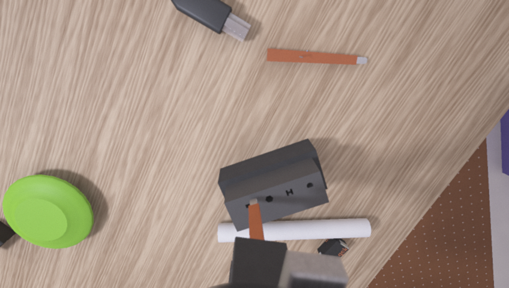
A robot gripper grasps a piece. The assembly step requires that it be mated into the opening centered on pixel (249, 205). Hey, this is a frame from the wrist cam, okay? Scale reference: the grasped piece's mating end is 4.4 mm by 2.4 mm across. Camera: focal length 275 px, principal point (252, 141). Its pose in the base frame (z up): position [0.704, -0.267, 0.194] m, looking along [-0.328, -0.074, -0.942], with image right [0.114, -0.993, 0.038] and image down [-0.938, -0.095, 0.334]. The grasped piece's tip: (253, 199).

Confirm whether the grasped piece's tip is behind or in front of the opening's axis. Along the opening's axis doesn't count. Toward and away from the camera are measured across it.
In front
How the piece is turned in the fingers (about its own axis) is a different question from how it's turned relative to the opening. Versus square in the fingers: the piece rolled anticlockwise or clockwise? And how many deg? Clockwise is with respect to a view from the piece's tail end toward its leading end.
Hard to tell from this view: probably between 6 deg clockwise and 33 deg anticlockwise. A closer look or another angle would help.
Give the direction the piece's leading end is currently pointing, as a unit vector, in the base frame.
[0.03, 0.01, -1.00]
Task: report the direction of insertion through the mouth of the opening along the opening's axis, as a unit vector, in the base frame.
[0.00, 0.00, -1.00]
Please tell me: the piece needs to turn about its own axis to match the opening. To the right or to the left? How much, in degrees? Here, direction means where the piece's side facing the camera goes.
Unclear from this view: somewhere between 11 deg left and 29 deg right. A closer look or another angle would help.
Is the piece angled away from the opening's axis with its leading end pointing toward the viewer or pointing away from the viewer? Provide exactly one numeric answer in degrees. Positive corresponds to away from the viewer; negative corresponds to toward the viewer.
-2
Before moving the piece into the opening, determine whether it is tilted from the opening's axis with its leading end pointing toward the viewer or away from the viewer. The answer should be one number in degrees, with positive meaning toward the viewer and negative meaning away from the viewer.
2
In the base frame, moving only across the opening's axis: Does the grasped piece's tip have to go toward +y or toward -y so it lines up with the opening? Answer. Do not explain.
+y
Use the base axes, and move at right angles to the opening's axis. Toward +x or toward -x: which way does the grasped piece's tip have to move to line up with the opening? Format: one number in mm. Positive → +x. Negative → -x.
-5.5
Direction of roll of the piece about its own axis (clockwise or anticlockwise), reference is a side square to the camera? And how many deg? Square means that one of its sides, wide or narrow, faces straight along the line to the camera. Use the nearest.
Can't tell exactly from this view: somewhere between 6 deg anticlockwise and 45 deg anticlockwise. A closer look or another angle would help.
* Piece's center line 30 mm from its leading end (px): (256, 231)
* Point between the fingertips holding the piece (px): (257, 257)
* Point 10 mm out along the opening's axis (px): (249, 214)
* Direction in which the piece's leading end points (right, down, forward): [-0.05, -0.36, 0.93]
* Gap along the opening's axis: 1.2 mm
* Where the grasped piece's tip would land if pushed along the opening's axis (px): (253, 198)
